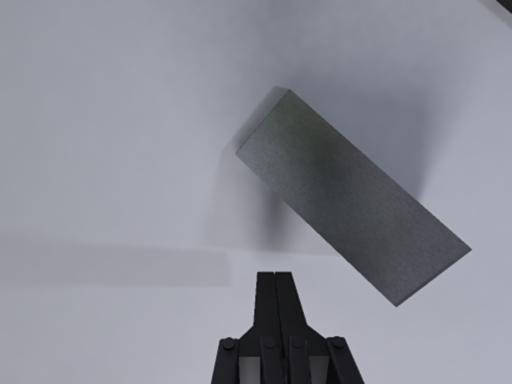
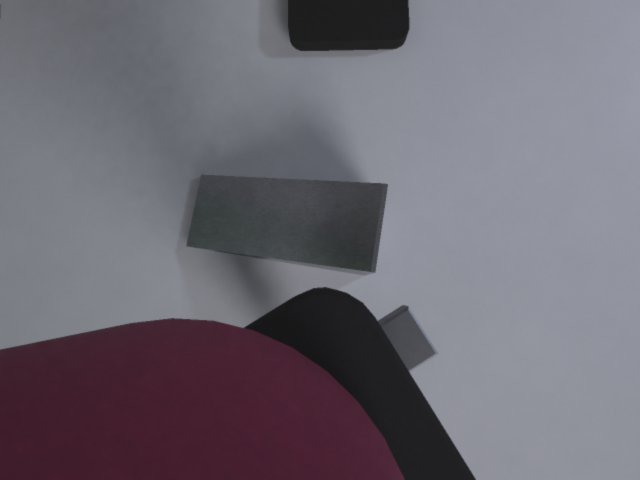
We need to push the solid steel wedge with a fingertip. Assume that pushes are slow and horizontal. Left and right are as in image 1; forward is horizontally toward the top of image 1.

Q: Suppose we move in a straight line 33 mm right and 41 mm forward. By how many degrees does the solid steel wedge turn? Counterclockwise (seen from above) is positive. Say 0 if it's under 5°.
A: 0

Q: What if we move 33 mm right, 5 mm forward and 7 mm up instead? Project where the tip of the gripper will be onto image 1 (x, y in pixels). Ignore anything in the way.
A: [339, 290]

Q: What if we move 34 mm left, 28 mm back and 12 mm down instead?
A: [217, 311]

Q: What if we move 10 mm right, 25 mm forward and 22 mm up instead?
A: [301, 279]

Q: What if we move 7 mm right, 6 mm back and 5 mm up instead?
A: [288, 305]
